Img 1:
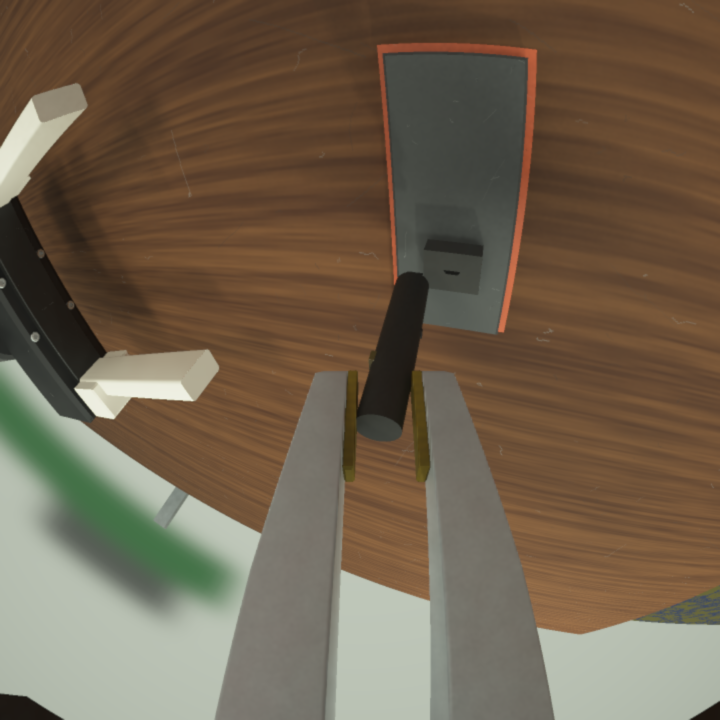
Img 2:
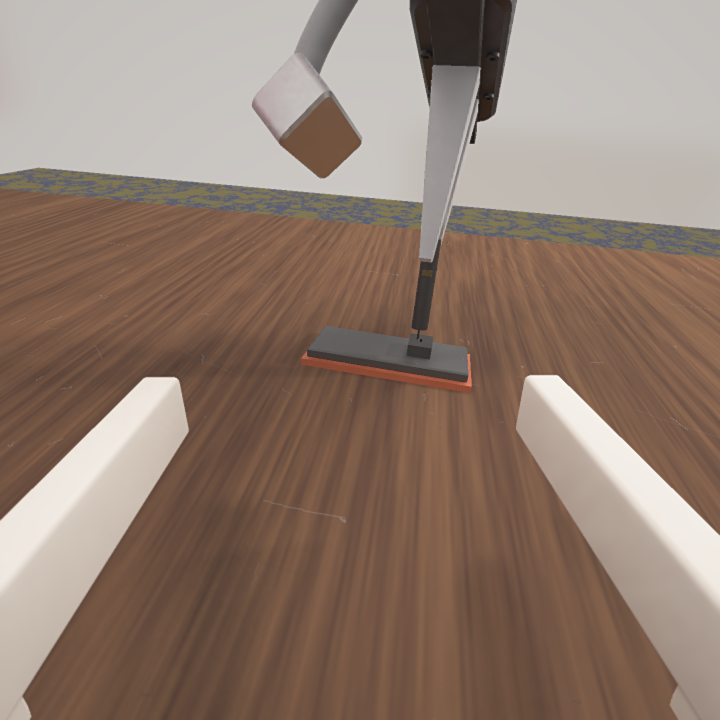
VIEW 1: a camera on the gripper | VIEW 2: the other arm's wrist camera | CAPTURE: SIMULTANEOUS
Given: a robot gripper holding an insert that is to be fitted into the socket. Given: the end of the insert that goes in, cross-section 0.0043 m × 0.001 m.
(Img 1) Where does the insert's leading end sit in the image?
(414,273)
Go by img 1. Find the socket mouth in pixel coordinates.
(451,272)
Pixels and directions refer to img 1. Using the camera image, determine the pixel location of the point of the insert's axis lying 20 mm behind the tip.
(403,322)
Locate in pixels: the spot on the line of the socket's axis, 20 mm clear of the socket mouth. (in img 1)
(440,319)
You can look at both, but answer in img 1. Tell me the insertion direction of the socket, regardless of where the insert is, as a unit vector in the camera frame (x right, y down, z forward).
[0.31, -0.70, 0.64]
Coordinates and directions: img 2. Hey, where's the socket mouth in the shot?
(420,340)
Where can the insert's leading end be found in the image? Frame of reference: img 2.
(417,338)
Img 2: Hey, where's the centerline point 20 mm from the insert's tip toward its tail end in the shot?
(423,299)
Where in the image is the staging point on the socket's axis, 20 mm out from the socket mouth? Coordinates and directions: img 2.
(426,304)
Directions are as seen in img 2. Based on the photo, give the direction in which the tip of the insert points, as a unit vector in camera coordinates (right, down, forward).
[-0.09, 0.92, 0.38]
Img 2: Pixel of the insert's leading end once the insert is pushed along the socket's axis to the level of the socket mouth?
(416,347)
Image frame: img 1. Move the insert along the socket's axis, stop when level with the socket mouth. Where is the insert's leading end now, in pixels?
(418,264)
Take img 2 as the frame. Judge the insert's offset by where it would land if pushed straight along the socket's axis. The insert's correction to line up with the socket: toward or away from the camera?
Away
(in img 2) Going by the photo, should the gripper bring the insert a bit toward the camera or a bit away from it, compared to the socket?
A bit away from the camera, 9 mm.
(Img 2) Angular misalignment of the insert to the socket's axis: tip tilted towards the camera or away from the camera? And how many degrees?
5° towards
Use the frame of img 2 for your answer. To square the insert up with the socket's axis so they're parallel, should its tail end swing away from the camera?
no
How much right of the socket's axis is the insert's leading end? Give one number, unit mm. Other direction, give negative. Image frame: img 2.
-2
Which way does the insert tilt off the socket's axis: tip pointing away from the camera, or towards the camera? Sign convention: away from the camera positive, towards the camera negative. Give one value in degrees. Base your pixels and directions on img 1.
1
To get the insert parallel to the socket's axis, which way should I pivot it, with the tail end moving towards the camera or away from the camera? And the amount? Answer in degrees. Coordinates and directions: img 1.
1° away
